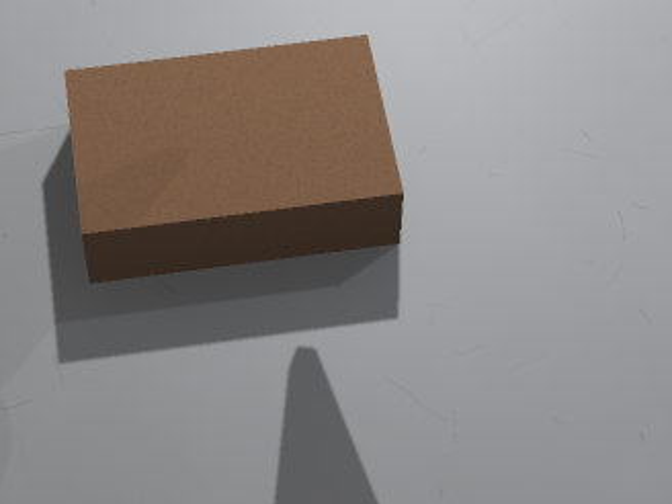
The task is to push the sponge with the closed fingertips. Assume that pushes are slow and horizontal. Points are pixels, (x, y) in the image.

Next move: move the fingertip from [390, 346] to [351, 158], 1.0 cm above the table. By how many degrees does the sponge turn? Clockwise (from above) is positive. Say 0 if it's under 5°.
-24
